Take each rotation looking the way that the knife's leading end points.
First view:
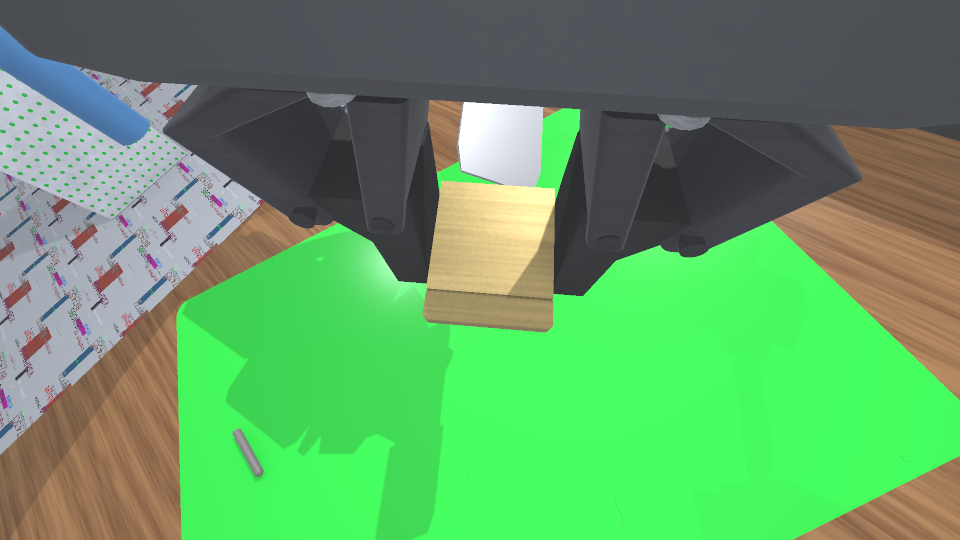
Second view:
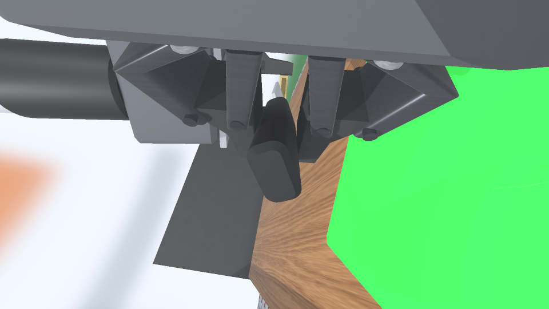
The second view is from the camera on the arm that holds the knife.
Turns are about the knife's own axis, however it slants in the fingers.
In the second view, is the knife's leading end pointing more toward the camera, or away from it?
away
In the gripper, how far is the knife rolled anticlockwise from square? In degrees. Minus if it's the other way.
23.4
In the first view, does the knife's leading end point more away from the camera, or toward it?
toward
